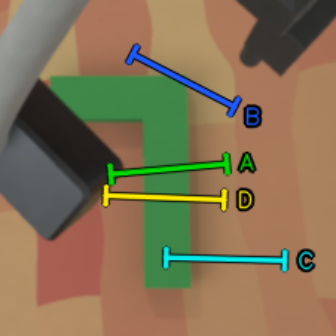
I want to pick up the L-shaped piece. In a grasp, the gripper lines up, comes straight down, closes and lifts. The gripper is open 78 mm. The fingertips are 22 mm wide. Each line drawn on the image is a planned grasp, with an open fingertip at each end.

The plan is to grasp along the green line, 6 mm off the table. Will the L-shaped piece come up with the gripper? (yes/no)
yes
